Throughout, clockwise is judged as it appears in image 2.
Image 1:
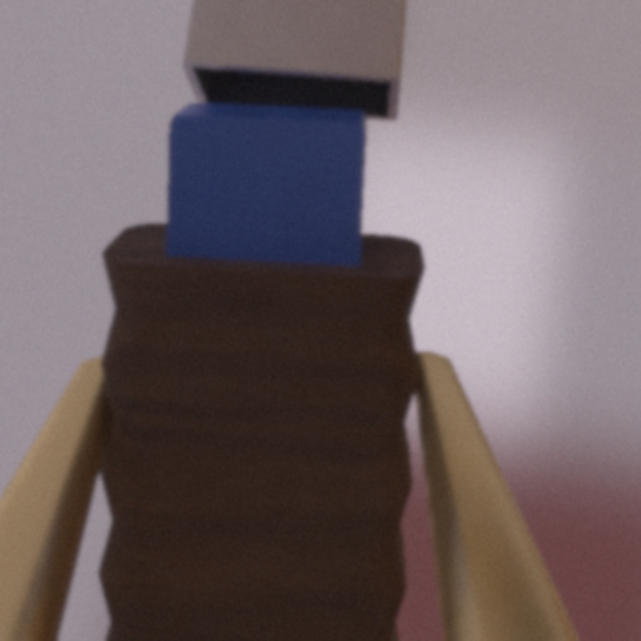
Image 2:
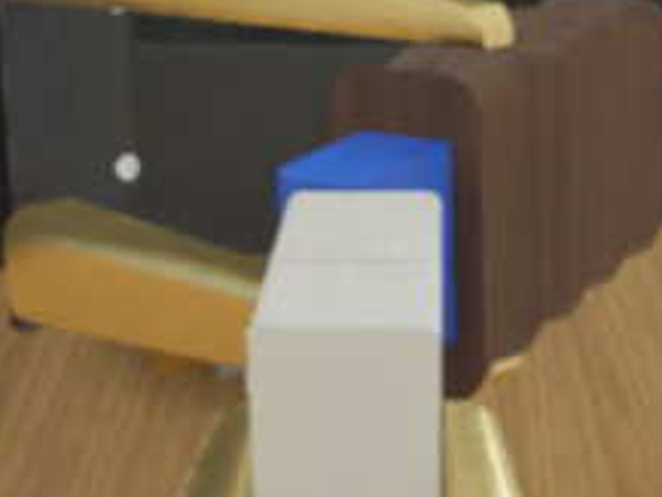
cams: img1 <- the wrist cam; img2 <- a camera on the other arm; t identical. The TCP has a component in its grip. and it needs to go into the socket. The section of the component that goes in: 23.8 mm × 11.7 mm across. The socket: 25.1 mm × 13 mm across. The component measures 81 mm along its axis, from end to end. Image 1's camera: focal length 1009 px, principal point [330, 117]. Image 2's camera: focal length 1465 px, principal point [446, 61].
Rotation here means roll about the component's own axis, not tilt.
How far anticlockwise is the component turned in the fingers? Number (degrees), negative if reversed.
-3
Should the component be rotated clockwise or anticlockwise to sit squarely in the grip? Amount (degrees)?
anticlockwise, 3°
